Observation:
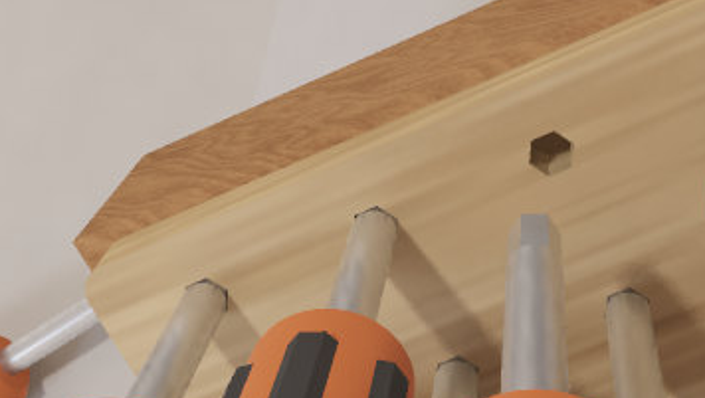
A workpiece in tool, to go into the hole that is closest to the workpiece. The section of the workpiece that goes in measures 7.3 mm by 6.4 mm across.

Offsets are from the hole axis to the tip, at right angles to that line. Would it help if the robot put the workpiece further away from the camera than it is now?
No
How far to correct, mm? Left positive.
-3 mm
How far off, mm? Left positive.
3 mm
